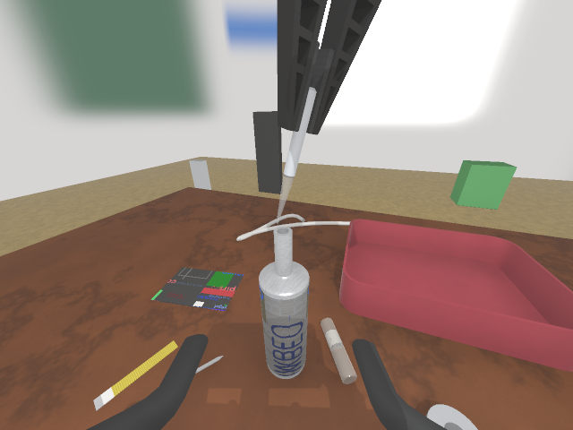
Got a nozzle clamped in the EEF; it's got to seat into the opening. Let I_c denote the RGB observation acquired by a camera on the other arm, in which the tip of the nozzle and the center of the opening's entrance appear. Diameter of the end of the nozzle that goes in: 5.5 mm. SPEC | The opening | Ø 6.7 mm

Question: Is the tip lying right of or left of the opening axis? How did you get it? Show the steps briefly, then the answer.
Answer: Tip at [277, 223], opening at [282, 230]
Gap along the axis ≈ 4.5 mm
Pushed straight in, it lands at [277, 230]
Its miss has a component of 5.4 px left
Scale that way ≈ 1.75 px/mm
Offset = 5.4 / 1.75 = 3.1 mm
Answer: Left
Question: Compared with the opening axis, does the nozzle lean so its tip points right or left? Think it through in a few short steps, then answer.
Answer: Tip at [277, 223]
50 mm back along its center line: [299, 130]
If it were straight, that would be at [273, 126]
The difference has a component of 25.9 px right
At about 2.2 px/mm, that's 25.9 / 2.2 = 11.8 mm
Its back end leans asin(11.8 / 50) = 14° that way, so its tip points left
Answer: Left
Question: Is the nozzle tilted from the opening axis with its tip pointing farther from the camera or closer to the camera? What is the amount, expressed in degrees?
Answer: Farther, 4 degrees
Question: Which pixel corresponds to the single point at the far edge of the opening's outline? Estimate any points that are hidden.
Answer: [282, 228]
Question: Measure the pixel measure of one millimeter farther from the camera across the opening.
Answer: 0.9
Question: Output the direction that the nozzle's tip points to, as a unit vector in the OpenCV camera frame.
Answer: [-0.23, 0.85, 0.47]
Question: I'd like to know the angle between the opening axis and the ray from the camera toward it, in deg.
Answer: 60 degrees
